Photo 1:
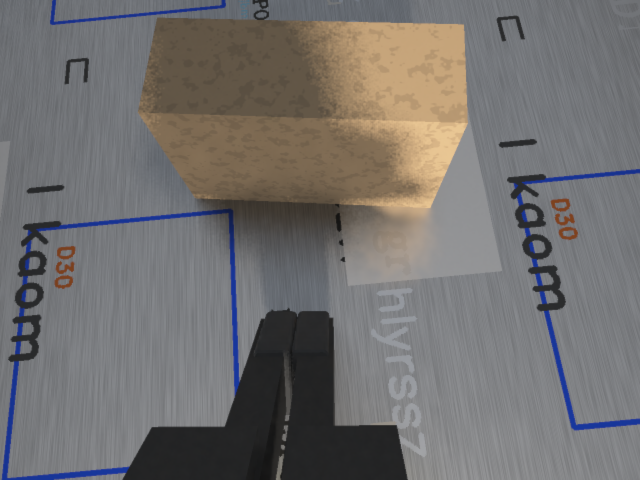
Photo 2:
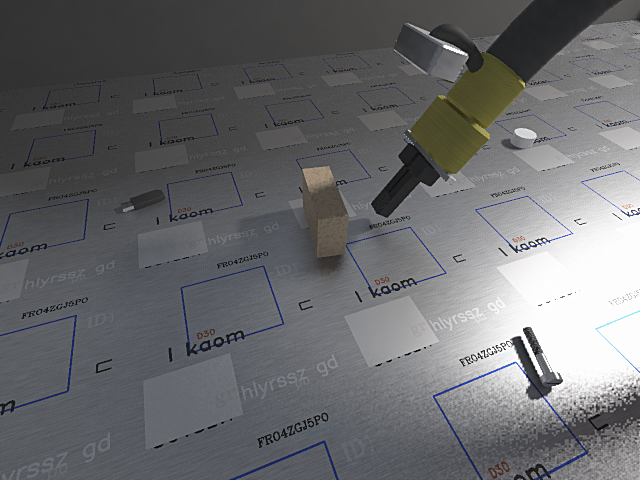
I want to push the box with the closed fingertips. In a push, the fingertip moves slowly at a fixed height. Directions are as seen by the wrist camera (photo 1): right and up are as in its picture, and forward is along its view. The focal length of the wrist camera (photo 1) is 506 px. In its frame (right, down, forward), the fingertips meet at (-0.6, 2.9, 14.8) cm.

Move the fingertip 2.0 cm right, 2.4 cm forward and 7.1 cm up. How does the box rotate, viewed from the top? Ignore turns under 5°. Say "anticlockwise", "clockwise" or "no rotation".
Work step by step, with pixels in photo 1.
The push goes from (298, 339) to (361, 116).
In photo 1, it goes mostly up.
The center of mass is at (309, 124). Projected to the push's height, it's at (311, 142).
The push's line passes right of the center of mass.
Pushing up, right of the center of mass, turns it counterclockwise.
Answer: anticlockwise
